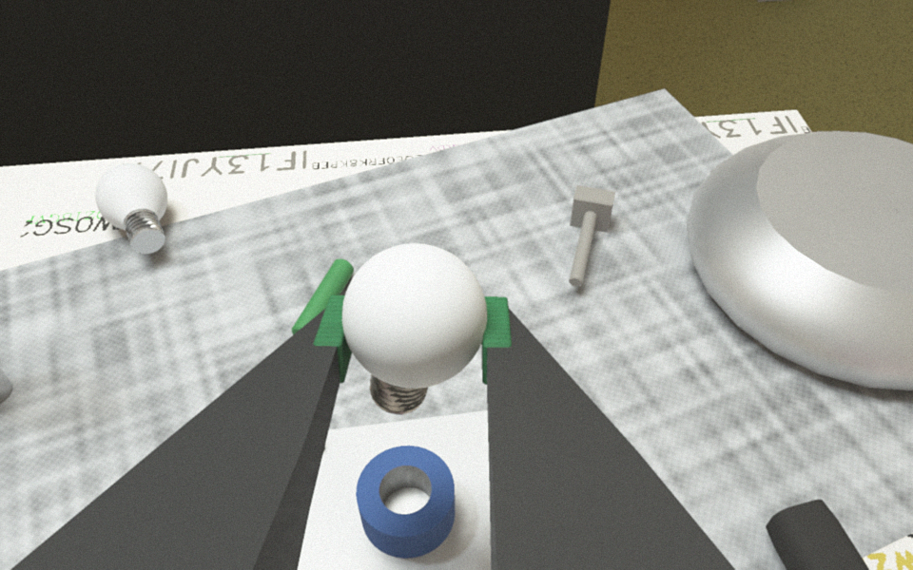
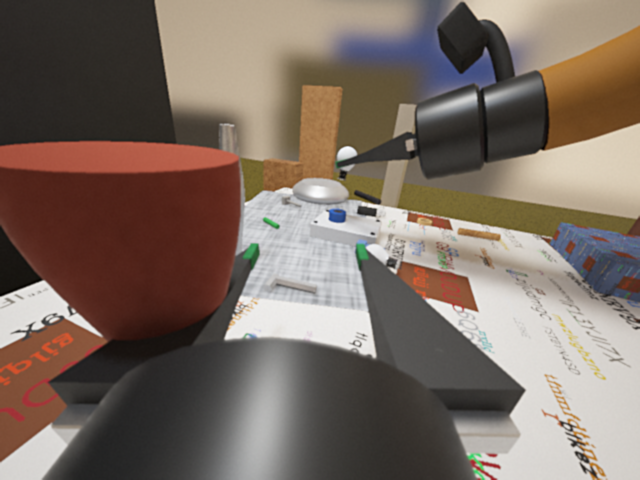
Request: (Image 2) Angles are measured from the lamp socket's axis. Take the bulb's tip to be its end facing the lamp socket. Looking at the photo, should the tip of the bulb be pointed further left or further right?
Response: It should be pointed further right.
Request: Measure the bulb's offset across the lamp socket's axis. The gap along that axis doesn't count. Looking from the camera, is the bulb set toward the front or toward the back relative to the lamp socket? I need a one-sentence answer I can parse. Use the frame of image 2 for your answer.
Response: It is set toward the back.
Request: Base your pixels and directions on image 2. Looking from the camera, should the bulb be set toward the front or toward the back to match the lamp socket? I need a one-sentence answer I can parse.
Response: It should be set toward the front.
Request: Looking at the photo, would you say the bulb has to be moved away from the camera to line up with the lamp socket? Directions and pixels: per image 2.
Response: No
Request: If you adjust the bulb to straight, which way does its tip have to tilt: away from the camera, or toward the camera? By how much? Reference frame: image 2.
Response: Away from the camera, 8.3 degrees
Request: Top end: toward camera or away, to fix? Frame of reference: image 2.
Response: toward
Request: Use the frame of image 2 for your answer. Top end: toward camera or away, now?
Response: away
